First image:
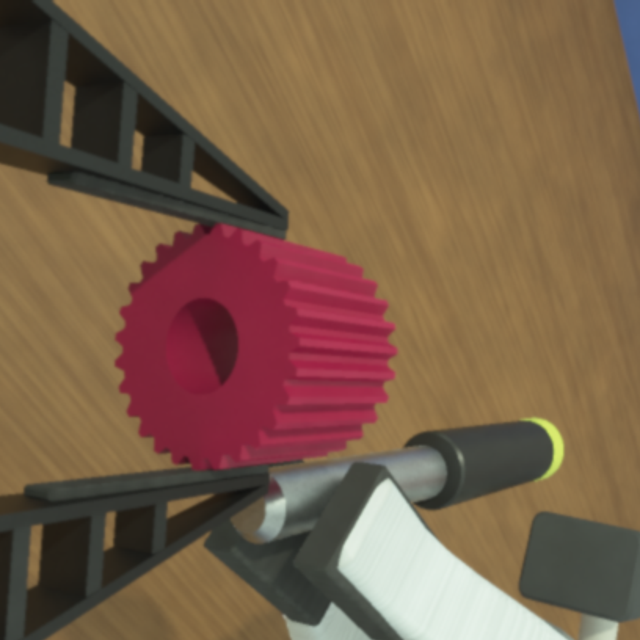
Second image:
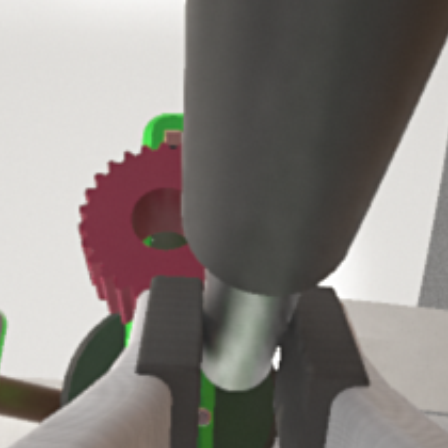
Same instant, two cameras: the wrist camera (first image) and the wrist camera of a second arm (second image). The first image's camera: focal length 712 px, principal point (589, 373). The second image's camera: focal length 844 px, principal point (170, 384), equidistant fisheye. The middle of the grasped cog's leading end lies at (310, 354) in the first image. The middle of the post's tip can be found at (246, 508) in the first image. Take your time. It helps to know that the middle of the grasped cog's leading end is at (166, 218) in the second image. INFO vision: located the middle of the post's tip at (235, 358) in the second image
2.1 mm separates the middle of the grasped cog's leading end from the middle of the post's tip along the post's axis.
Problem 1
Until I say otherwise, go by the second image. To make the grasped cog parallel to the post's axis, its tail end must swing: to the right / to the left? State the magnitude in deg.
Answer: 0°

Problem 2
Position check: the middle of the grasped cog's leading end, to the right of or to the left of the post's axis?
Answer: Left

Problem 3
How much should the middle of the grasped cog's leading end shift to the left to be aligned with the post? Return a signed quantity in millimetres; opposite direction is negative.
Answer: -13.2

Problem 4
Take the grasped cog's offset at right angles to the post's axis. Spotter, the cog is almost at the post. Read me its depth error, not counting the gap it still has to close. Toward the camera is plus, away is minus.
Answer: -24.7 mm

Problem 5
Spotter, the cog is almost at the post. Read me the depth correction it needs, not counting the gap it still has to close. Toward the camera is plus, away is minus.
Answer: +24.7 mm

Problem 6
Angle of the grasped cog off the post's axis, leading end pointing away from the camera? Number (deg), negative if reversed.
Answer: -1
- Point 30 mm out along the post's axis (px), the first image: (43, 550)
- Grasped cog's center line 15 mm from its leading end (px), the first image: (227, 348)
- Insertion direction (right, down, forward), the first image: [0.35, 0.01, 0.94]
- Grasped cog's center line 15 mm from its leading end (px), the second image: (166, 252)
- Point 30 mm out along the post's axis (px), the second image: (224, 401)
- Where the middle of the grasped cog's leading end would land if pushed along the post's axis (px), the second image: (165, 212)
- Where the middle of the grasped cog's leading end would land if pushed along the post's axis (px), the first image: (320, 354)
